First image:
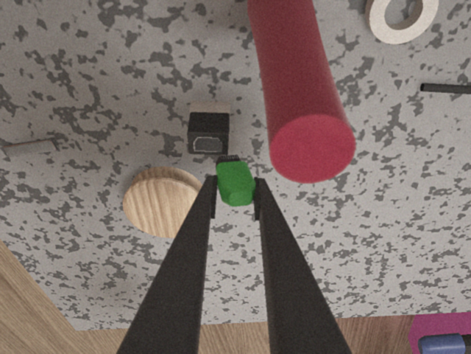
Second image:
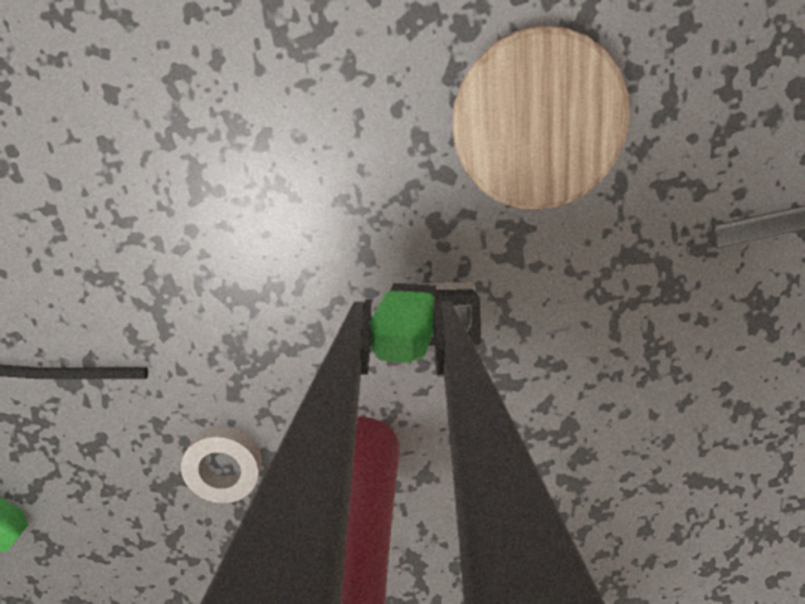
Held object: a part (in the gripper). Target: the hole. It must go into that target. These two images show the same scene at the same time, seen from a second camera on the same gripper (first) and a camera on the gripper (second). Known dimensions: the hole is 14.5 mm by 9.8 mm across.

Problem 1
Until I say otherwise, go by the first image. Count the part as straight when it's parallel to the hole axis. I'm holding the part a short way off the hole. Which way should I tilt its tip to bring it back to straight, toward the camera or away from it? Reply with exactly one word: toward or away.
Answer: toward
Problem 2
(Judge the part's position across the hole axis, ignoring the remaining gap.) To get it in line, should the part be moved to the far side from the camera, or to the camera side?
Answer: To the camera side, 8.5 mm.
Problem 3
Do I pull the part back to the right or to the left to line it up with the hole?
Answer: left
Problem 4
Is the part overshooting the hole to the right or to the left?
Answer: right
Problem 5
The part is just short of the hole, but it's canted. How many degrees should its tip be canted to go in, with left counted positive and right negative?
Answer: -11°
